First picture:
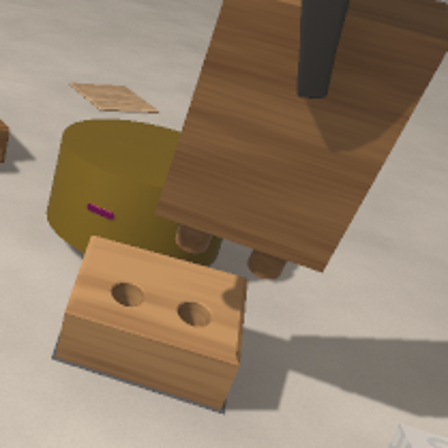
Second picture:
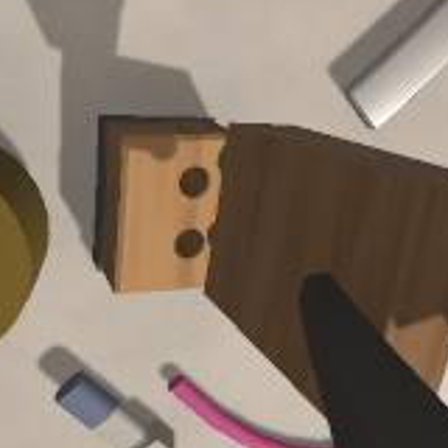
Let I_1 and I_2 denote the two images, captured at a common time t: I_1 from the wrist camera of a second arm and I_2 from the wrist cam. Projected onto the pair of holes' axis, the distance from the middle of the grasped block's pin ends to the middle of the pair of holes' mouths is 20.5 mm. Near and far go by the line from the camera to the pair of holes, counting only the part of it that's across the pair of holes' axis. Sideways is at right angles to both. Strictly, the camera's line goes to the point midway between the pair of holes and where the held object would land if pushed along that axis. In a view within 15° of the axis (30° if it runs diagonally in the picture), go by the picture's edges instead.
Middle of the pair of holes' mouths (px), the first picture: (161, 303)
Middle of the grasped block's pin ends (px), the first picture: (226, 256)
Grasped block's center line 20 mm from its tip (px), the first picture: (254, 191)
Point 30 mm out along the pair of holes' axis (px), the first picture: (189, 212)
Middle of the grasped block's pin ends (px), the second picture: (226, 196)
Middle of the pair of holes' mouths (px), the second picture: (192, 213)
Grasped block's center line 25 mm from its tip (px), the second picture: (282, 229)
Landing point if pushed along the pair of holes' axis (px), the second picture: (195, 173)
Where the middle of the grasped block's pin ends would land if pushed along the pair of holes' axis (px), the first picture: (204, 316)
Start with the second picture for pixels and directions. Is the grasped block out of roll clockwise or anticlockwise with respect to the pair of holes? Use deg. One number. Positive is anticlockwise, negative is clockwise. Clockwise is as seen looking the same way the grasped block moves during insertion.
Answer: -4
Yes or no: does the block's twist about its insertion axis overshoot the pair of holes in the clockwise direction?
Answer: Yes
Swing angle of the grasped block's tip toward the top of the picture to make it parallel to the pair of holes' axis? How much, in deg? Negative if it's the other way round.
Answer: 2
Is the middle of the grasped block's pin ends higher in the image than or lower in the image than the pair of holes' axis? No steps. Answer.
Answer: Higher
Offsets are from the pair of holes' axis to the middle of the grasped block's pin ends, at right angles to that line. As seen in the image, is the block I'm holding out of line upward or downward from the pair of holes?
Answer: upward
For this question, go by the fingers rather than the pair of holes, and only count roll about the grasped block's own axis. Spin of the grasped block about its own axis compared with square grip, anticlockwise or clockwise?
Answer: Clockwise
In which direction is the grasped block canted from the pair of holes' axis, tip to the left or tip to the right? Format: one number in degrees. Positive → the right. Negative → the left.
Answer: -3
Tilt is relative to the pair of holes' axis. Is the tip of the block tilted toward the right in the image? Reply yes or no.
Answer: no
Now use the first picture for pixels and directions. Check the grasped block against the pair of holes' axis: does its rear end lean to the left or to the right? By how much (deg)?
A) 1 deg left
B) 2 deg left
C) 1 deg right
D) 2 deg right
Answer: D
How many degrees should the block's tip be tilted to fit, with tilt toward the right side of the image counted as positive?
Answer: 2°
